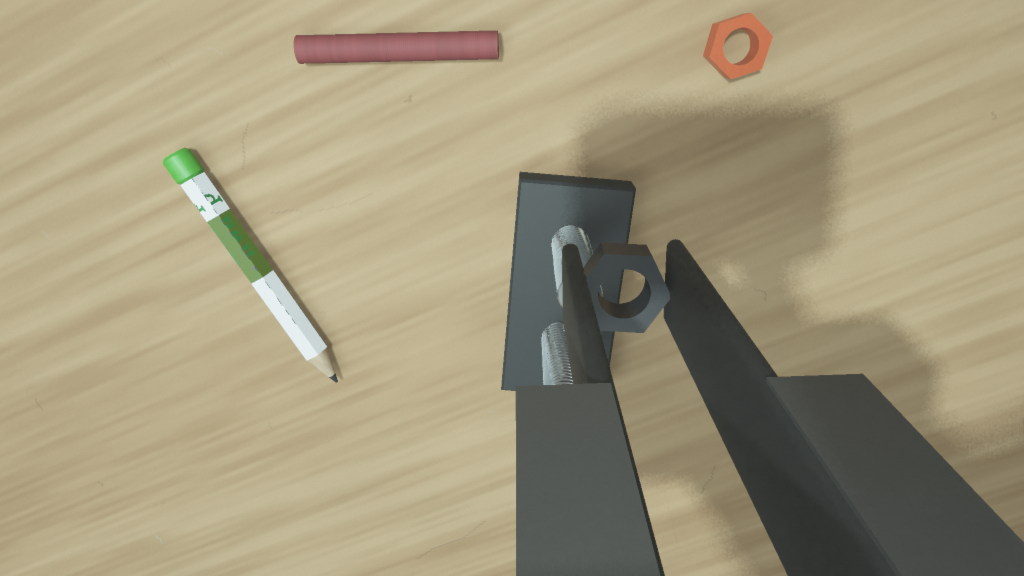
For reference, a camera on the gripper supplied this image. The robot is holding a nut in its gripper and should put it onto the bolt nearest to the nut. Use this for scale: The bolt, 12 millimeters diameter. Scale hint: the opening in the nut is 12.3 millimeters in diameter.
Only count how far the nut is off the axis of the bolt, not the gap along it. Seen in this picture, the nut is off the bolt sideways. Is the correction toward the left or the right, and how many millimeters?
Toward the left, 10.5 mm
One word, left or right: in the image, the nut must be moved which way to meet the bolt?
left
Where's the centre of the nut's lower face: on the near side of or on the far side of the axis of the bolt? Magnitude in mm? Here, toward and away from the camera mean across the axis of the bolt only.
1.6 mm to the near side
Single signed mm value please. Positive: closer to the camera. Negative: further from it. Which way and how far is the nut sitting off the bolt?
1.6
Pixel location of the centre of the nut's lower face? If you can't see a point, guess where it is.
x=620, y=280
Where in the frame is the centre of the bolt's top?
x=580, y=294
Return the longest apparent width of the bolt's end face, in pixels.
45
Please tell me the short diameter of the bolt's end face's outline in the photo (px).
42
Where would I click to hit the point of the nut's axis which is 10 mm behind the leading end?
x=624, y=294
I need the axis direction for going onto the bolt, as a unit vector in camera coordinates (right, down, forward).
[0.02, -0.36, 0.93]
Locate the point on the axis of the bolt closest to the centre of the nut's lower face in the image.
x=580, y=296
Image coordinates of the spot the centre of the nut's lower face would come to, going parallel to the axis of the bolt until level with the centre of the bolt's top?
x=619, y=278
